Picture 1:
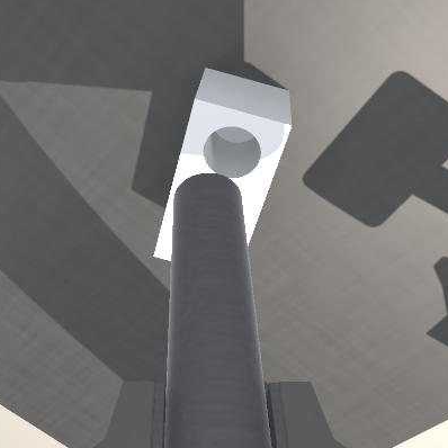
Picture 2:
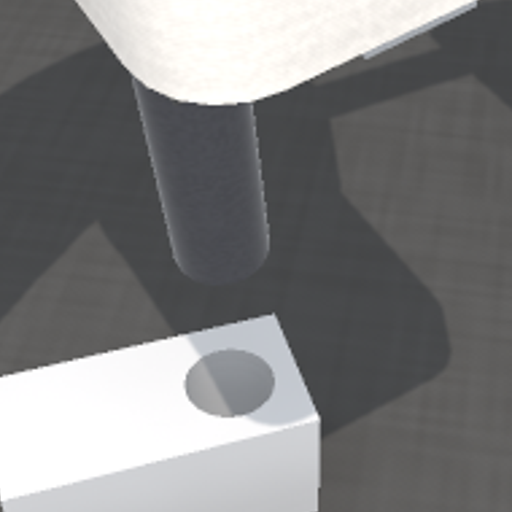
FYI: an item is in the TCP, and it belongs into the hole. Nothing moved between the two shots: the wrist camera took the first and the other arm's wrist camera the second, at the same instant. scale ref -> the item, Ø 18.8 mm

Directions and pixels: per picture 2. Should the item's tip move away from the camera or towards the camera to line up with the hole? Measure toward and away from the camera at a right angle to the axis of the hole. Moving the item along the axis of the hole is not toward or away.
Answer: towards
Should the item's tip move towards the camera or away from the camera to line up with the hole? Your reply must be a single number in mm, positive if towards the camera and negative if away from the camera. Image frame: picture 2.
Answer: 5
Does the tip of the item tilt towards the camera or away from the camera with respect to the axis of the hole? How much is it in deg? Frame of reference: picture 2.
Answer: 10° away
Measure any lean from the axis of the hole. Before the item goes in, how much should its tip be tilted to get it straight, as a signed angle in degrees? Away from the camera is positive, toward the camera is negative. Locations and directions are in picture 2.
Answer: -10°
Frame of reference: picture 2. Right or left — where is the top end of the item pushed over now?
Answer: It is pushed over to the left.
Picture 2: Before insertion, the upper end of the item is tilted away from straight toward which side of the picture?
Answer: Left
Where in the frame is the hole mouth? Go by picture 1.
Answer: [231, 153]
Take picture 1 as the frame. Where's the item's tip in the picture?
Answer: [207, 195]
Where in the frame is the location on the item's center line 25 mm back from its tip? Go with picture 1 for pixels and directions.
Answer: [210, 260]
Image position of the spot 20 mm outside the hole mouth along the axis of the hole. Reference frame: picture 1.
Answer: [227, 182]
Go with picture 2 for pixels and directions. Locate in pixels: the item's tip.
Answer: [222, 251]
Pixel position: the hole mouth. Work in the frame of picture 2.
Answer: [229, 382]
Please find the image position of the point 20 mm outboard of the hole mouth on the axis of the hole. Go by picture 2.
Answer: [225, 316]
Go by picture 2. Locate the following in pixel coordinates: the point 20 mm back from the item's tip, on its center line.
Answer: [210, 186]
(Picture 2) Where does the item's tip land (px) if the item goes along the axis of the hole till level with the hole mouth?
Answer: [229, 363]
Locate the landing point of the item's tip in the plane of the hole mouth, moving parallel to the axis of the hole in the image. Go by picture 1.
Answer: [217, 145]
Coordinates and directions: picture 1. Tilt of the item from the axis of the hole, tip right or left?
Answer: left
